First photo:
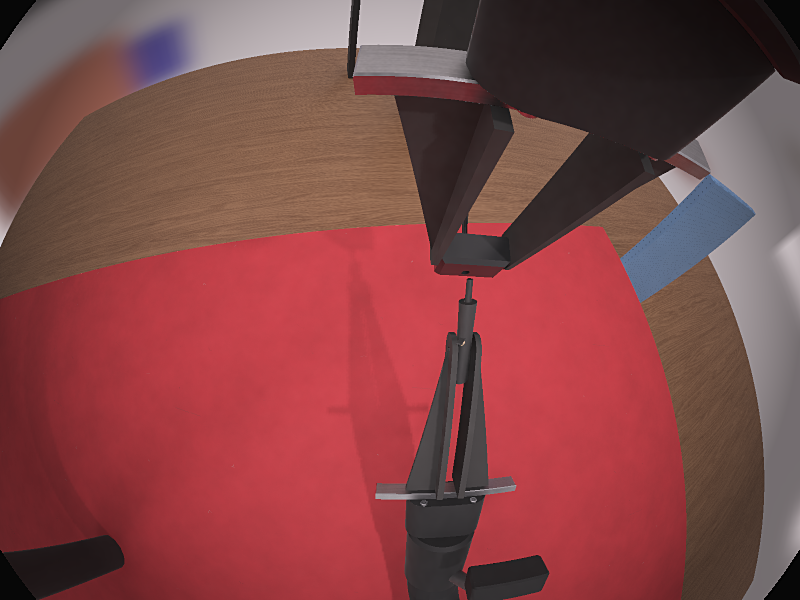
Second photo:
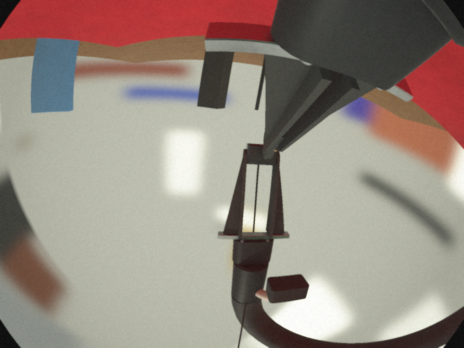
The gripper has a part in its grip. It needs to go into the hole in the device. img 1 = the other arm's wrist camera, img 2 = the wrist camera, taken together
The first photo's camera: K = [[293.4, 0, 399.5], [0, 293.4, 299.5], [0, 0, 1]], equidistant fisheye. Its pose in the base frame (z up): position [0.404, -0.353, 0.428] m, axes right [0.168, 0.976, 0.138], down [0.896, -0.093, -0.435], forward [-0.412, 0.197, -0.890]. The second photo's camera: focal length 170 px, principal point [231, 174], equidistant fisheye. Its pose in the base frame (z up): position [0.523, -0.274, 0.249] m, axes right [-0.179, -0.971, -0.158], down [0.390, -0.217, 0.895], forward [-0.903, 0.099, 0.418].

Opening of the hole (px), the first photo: [465, 272]
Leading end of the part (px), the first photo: [469, 279]
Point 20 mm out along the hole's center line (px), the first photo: [466, 308]
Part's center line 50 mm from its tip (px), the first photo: [461, 364]
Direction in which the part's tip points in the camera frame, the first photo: [0.03, -0.96, -0.27]
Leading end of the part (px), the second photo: [265, 157]
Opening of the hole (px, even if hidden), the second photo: [265, 152]
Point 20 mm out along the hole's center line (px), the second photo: [269, 153]
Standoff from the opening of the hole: 0.0052 m
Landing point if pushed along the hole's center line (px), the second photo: [264, 156]
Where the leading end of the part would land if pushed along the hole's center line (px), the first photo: [469, 269]
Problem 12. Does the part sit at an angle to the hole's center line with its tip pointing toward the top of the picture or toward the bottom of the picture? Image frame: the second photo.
Down
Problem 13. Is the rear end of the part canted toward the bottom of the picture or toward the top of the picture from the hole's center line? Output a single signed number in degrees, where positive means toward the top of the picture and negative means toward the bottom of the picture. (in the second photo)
28
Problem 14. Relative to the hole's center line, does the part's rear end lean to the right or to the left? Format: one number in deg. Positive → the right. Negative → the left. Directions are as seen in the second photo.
0
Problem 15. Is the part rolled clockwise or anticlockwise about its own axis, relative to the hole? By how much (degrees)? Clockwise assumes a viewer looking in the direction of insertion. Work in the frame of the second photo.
Unclear from this view: probably between 13° clockwise and 37° anticlockwise. A closer look or another angle would help.
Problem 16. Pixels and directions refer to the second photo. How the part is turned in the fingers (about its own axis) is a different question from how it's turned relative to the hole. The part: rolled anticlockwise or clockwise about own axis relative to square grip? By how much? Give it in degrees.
Unclear from this view: somewhere between 1° clockwise and 49° anticlockwise. I'd look again from closer, or from another side.
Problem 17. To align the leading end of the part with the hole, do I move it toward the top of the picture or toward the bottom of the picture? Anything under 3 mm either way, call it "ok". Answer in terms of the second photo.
Up
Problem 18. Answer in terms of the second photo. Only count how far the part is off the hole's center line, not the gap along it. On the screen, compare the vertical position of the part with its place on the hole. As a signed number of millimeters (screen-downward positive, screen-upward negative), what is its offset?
+5.5 mm
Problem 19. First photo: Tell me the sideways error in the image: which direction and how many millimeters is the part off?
Right, 2.3 mm
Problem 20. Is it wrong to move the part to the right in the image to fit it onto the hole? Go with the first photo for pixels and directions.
Yes
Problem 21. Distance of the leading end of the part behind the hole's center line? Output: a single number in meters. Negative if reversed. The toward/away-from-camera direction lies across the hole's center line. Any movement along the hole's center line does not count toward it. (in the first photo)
-0.0051
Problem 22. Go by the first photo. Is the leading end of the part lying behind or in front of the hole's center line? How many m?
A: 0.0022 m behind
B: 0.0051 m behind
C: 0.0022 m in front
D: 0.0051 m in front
D
